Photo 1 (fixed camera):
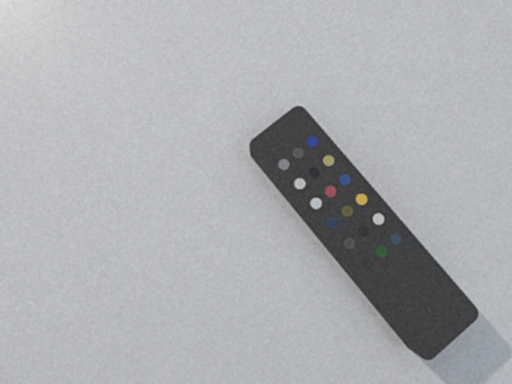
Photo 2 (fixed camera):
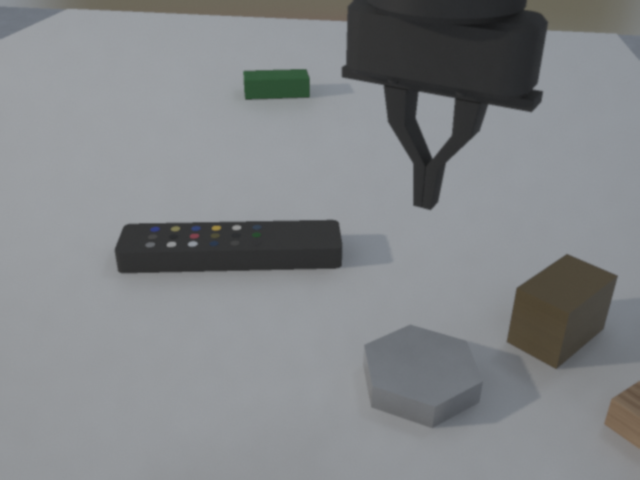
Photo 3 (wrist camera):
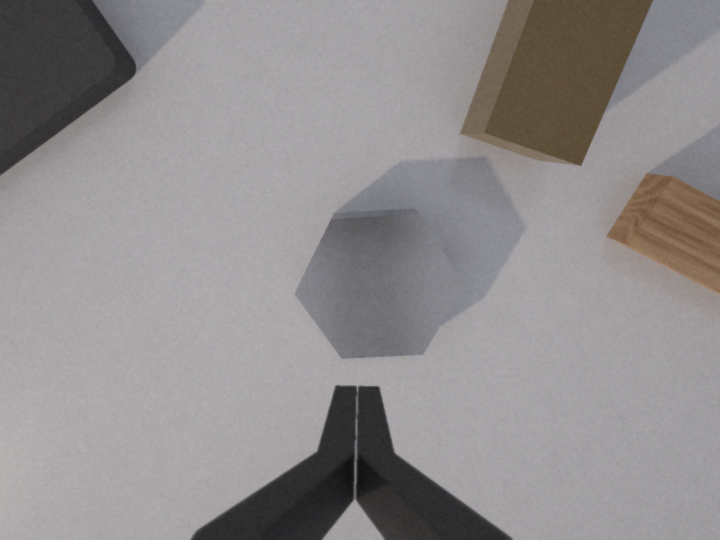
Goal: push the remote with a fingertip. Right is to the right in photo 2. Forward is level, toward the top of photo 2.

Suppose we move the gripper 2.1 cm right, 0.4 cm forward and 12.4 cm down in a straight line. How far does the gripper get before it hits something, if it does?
About 10.4 cm
